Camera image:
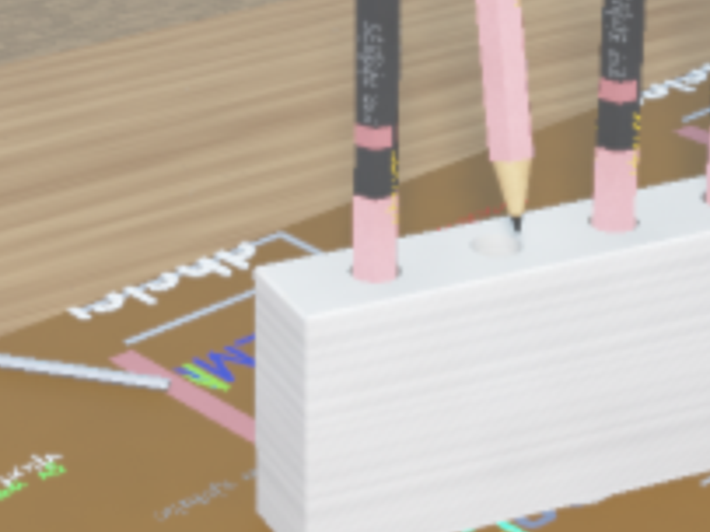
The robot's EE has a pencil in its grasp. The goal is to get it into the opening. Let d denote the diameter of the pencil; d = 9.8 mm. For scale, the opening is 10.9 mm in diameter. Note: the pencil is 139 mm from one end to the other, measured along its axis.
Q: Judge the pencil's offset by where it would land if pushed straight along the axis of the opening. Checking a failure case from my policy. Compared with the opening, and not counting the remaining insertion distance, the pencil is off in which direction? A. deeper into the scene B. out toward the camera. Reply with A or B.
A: B
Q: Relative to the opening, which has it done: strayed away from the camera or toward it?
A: toward
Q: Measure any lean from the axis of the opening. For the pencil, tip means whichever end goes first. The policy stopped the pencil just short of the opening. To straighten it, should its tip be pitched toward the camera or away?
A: Its tip should be pitched away from the camera.
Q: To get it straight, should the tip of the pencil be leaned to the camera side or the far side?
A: Lean it 9° to the far side.
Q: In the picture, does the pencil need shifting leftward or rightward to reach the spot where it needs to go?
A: It needs shifting leftward.
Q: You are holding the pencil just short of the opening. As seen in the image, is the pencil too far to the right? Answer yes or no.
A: Yes
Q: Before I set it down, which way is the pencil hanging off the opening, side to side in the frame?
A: Right
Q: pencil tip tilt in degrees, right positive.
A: 6
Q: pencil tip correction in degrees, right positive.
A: -6
